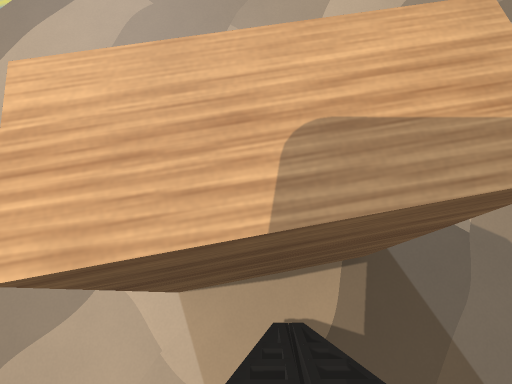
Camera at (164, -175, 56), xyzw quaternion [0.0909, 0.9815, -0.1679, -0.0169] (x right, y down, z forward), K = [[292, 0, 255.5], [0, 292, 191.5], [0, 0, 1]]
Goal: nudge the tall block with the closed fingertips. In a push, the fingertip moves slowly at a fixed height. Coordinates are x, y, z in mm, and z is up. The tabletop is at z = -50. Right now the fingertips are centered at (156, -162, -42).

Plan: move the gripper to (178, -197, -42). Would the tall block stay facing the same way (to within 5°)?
No.
